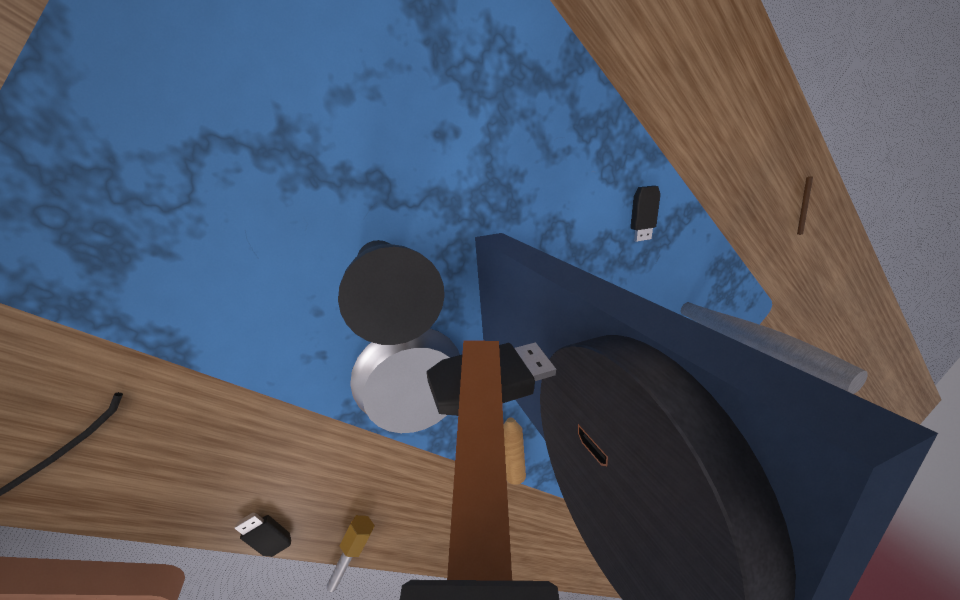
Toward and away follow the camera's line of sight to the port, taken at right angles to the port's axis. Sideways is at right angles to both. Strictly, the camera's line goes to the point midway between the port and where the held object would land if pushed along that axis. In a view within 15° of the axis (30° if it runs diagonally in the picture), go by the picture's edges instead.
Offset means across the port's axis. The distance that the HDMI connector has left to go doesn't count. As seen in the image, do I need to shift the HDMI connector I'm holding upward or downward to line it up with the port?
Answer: downward

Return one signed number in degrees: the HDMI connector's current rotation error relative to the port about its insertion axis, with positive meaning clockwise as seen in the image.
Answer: 12

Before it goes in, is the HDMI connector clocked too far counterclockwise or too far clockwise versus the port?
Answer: clockwise
